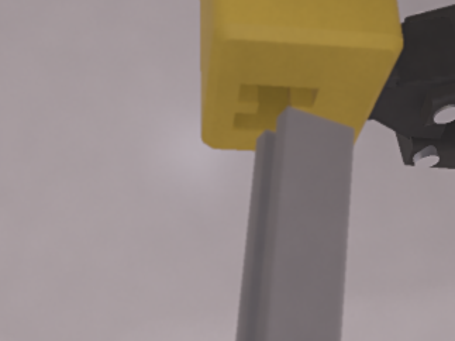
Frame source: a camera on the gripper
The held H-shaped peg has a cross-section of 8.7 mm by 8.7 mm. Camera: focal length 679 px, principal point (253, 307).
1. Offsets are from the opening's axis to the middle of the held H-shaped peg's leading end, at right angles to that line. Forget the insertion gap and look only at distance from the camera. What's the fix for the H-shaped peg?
Move it away from the camera.
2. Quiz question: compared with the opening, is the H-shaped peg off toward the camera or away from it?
Toward it
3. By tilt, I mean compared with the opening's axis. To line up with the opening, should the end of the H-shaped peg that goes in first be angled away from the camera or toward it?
away
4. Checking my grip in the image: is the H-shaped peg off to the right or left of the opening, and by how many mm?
Right, 4 mm
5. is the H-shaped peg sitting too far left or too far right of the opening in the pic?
too far right
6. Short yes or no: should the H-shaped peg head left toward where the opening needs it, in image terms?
Yes
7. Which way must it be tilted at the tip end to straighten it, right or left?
left
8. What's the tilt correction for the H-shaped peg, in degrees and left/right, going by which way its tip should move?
8° left
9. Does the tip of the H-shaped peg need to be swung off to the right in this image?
No.
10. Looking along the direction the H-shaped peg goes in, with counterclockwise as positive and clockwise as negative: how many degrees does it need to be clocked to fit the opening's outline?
16°
